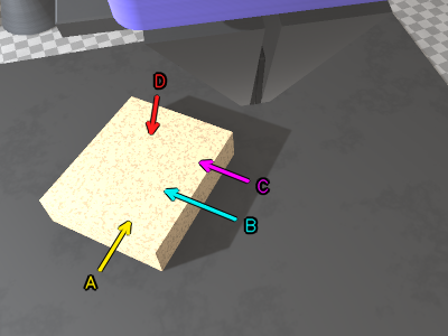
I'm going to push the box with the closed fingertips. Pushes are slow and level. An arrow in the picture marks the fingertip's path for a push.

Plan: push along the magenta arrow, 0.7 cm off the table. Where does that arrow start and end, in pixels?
From [247, 180] to [201, 162]

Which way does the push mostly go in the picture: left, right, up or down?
left

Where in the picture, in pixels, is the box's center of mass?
[145, 175]

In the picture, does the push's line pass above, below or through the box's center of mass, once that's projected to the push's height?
Above it

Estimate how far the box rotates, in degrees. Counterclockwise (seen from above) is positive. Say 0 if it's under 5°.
13
